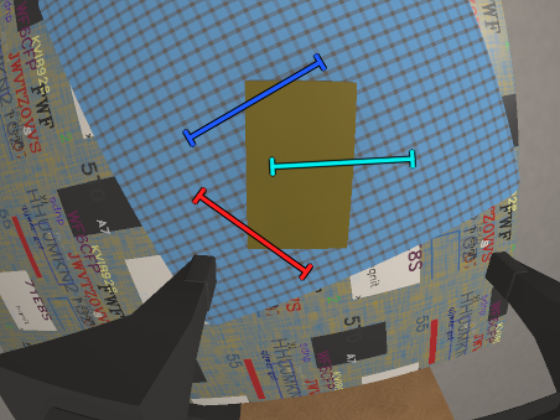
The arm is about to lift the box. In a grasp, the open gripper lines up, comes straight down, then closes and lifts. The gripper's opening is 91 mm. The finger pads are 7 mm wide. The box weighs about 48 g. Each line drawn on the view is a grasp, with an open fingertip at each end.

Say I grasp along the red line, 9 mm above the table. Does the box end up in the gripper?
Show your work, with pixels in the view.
Open fingertips: (199, 195) and (306, 271)
Way in: clear.
The fingers overlap it by 23 mm from their tips.
They meet a corner or a slope.
That's too steep for friction to hold.
Answer: No.
